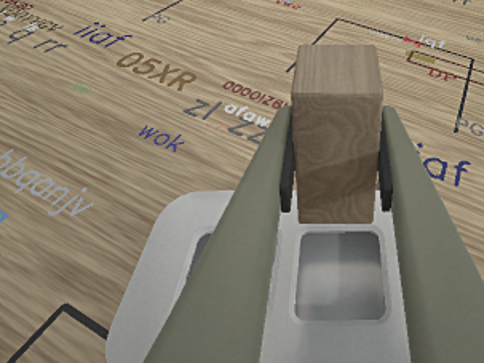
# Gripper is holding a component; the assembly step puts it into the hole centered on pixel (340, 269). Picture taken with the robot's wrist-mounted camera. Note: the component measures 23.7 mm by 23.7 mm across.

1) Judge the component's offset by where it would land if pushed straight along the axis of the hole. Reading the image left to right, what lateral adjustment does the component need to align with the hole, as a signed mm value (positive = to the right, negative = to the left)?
+1.6 mm
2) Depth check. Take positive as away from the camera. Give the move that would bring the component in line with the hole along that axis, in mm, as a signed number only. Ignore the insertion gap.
-14.8
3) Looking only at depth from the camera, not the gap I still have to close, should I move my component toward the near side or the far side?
Toward the near side.
